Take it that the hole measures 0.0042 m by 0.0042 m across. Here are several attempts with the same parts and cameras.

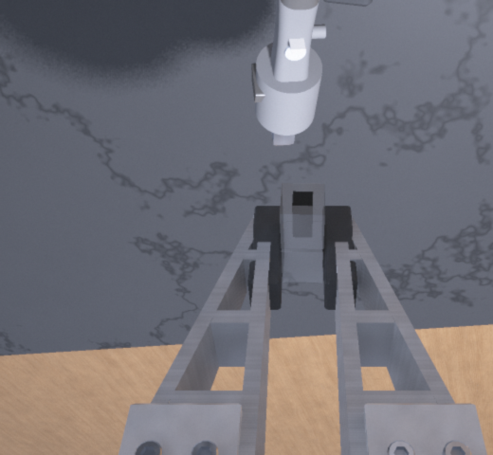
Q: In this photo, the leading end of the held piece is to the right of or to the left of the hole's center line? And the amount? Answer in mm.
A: left, 4.0 mm
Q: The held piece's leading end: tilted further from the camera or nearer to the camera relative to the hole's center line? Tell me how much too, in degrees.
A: further, 17°
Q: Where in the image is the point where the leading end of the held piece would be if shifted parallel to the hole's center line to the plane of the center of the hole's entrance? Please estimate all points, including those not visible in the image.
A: (283, 180)

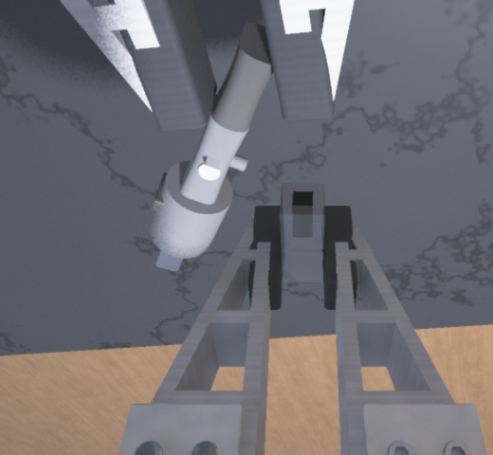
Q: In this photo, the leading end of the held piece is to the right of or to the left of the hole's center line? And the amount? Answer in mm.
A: left, 27.5 mm
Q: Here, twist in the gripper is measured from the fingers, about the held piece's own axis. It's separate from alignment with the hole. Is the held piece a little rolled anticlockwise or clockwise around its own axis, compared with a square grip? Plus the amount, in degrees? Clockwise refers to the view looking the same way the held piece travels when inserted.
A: 0°
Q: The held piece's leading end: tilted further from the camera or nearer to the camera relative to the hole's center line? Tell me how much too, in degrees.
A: further, 5°
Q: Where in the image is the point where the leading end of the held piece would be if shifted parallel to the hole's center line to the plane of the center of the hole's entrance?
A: (167, 265)

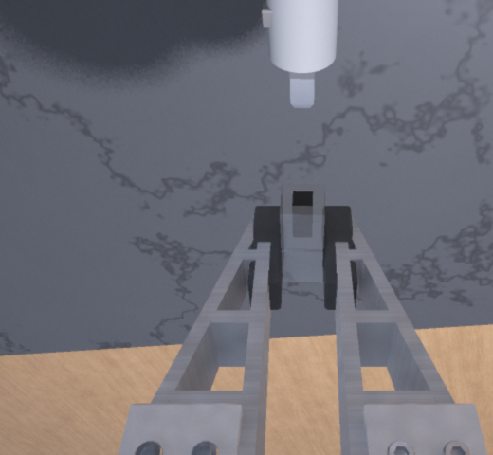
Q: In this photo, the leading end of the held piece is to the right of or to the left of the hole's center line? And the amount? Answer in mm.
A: 0.0 mm
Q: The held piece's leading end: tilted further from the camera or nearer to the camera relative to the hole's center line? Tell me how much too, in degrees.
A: 0°
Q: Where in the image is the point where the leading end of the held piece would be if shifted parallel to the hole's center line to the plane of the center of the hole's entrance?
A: (302, 198)

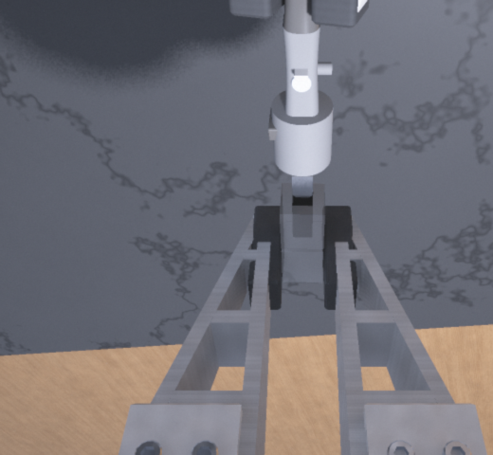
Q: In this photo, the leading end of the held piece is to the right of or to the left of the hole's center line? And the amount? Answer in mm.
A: 0.0 mm
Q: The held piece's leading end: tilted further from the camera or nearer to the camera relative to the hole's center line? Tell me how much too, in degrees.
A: 0°
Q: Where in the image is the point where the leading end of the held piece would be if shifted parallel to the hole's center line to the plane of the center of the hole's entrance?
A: (302, 198)

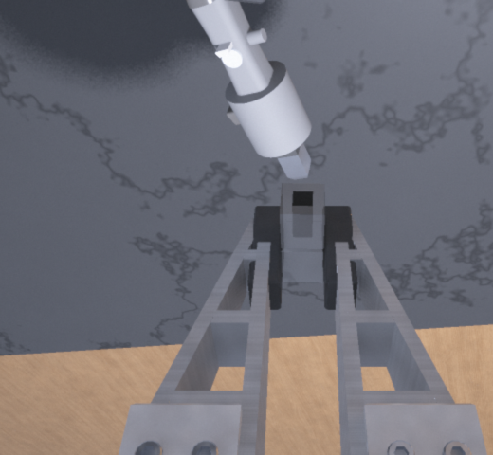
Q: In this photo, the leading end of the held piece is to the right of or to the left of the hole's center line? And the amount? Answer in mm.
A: left, 0.1 mm
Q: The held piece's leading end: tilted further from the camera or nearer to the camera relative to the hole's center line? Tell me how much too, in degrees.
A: nearer, 1°
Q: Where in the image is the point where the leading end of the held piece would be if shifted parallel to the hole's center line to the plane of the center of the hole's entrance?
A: (302, 210)

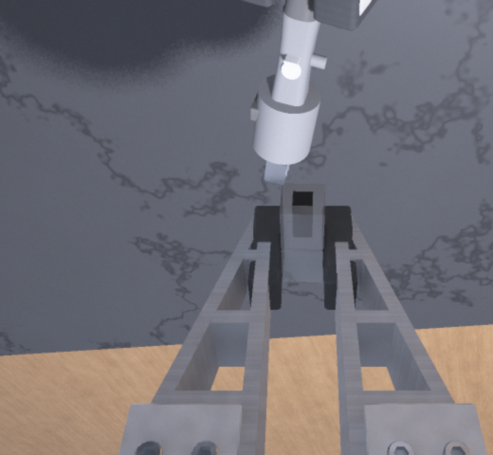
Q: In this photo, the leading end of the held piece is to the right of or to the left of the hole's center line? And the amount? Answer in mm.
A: left, 5.4 mm
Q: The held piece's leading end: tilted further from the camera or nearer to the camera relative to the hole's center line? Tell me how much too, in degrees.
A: further, 3°
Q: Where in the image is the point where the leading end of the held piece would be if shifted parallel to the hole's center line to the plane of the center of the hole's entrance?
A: (276, 196)

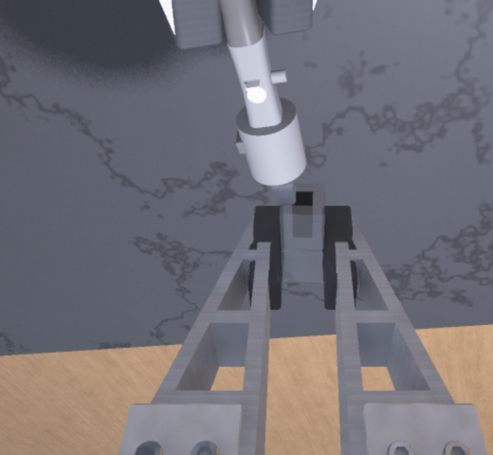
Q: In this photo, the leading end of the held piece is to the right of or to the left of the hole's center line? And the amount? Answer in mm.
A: left, 3.2 mm
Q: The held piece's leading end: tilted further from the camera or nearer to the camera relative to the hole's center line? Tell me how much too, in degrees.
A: nearer, 1°
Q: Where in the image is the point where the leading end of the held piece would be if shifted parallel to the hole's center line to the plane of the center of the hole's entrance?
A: (287, 201)

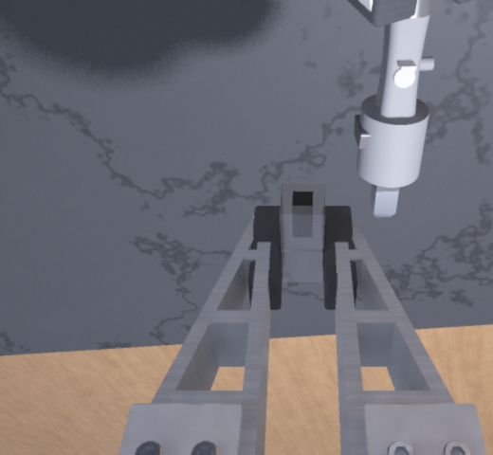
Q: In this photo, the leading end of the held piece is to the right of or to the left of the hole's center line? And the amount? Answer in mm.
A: right, 15.6 mm
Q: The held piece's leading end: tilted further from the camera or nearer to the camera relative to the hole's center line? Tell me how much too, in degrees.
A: nearer, 8°
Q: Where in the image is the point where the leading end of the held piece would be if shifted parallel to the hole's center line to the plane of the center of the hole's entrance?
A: (378, 235)
